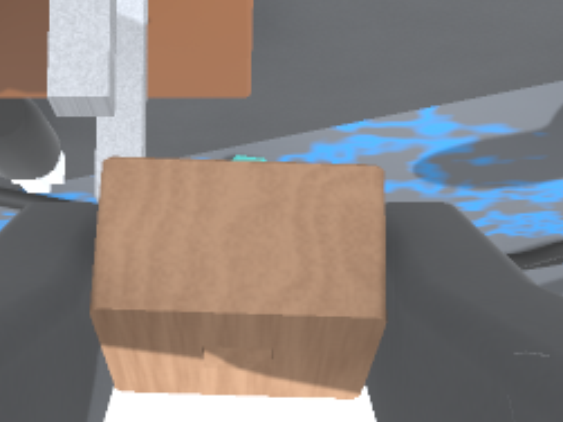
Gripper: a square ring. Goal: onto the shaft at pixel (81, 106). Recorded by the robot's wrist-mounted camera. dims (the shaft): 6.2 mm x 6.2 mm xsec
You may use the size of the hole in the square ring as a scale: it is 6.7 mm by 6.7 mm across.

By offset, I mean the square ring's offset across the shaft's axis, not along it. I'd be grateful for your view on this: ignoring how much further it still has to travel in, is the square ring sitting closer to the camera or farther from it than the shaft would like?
closer

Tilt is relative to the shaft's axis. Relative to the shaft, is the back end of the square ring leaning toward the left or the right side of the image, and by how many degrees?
Toward the left side, 3 degrees

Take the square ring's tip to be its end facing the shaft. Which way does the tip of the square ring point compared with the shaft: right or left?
Right

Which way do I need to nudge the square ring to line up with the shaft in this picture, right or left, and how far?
Left, 16.3 mm

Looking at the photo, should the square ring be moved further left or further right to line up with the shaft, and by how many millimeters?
Further left, 16.3 mm

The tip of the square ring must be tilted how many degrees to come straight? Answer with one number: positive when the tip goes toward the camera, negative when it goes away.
+11°
